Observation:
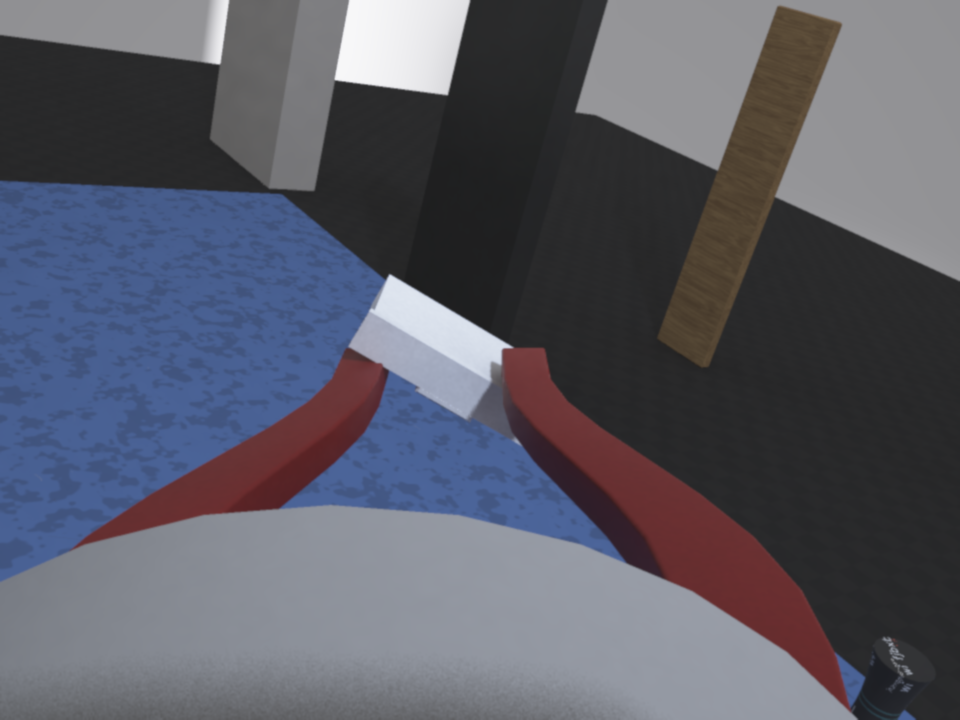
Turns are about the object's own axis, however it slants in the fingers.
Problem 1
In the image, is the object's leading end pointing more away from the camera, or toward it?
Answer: away

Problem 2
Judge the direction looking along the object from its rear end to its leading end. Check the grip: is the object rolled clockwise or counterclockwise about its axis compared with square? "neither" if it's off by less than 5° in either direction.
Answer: clockwise

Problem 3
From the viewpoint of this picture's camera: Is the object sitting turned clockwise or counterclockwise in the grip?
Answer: clockwise
